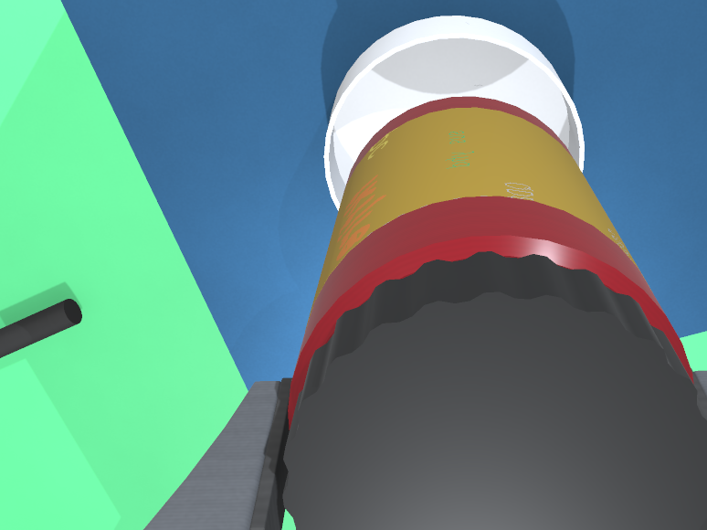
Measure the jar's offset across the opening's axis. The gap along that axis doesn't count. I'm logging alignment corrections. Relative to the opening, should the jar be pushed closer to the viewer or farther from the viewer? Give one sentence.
It should be pushed closer to the viewer.
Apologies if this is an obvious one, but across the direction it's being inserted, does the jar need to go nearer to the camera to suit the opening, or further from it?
nearer
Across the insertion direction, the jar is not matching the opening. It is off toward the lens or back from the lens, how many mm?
Back from the lens, 2.2 mm.
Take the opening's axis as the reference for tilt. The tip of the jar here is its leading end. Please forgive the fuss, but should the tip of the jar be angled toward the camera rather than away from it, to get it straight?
Yes
